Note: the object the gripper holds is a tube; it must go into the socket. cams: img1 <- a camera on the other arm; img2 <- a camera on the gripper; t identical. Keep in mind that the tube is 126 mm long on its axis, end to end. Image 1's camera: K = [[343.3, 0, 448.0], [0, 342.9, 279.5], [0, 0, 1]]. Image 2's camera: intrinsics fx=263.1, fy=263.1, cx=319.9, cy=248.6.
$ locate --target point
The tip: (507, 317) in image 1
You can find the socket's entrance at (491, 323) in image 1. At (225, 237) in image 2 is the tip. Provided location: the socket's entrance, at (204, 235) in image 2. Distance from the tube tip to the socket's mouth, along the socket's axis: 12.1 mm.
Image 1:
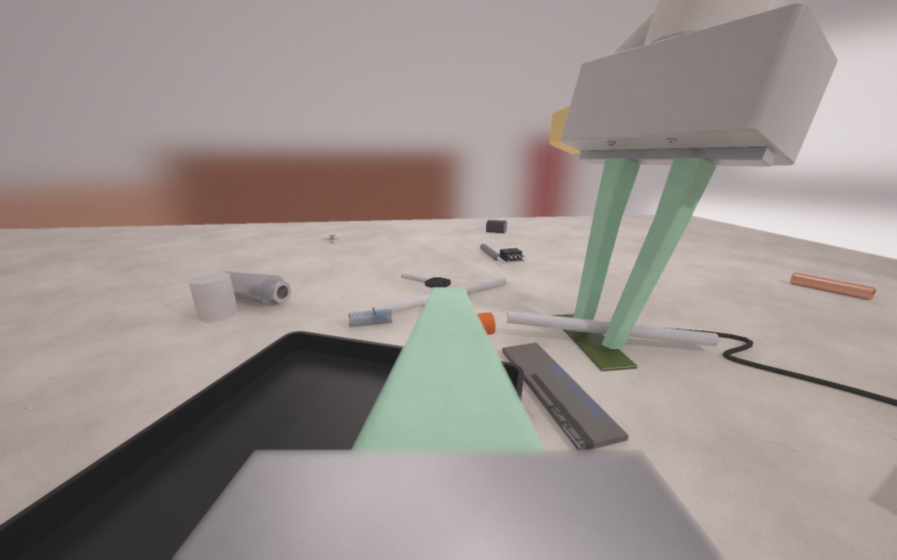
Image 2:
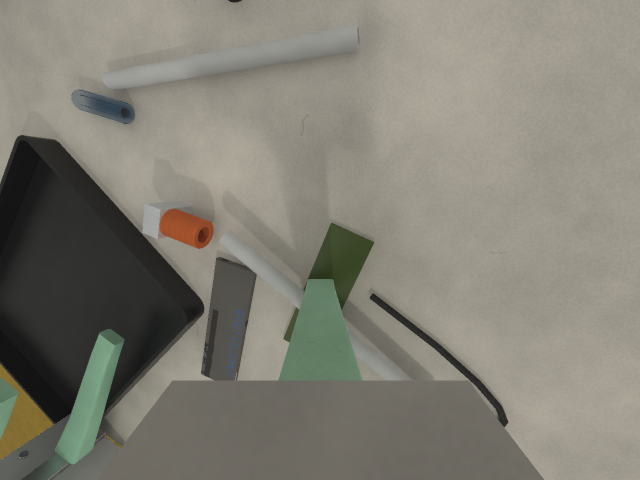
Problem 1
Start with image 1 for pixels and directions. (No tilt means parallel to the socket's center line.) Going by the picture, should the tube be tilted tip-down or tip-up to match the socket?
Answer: tip-down
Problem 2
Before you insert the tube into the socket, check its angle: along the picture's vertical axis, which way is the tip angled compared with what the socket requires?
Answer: Up
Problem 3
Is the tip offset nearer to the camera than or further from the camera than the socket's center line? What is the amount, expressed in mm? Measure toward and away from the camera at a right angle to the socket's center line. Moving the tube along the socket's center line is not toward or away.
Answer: 2.5 mm further
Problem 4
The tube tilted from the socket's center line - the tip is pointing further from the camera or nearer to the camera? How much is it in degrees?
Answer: 18.0 deg further
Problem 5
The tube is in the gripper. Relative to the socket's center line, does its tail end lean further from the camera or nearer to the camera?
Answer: Nearer
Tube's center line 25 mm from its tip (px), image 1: (546, 321)
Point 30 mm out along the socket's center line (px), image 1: (535, 318)
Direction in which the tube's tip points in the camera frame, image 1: [-0.99, -0.10, 0.13]
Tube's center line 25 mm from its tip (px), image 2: (266, 270)
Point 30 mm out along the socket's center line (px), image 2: (258, 256)
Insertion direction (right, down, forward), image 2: [-0.92, -0.33, 0.19]
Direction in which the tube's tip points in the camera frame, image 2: [-0.77, -0.64, 0.01]
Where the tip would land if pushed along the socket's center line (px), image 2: (203, 228)
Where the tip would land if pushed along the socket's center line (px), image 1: (490, 319)
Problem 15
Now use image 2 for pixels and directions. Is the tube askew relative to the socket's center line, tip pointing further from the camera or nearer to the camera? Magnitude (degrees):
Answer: 11.9 deg nearer
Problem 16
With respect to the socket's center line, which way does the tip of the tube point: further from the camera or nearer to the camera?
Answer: Nearer
